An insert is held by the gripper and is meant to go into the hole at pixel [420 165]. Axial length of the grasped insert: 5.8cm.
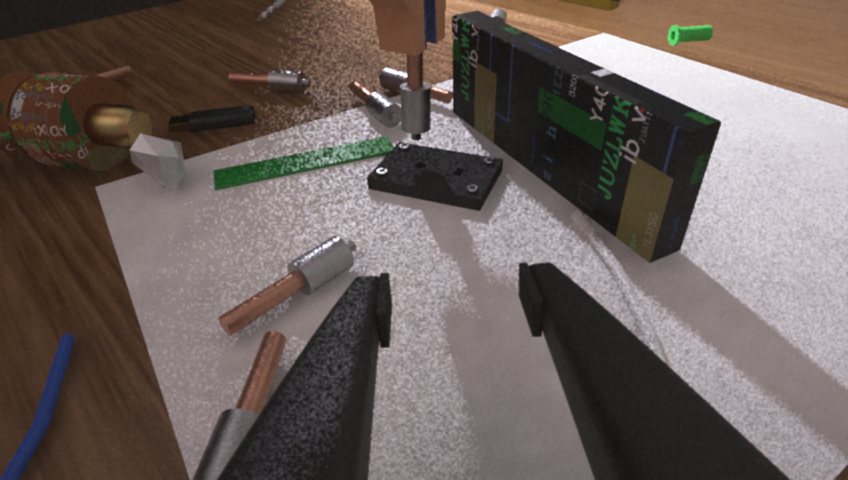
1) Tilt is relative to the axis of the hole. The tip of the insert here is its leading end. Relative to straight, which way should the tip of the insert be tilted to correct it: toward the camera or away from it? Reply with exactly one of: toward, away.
away
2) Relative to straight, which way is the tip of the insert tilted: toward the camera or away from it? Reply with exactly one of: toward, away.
toward
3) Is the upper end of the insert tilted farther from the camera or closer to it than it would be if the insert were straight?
farther
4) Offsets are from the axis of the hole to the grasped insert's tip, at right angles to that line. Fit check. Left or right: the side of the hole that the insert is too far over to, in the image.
Left
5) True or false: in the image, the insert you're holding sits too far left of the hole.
True
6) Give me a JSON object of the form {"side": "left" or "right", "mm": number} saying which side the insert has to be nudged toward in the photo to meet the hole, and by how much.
{"side": "right", "mm": 1.4}
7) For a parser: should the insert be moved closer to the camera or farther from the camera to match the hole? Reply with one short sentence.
It should be moved closer to the camera.
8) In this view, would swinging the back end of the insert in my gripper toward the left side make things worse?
No
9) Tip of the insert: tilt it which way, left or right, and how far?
2° to the right
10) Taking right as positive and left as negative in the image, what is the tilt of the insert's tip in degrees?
-2°
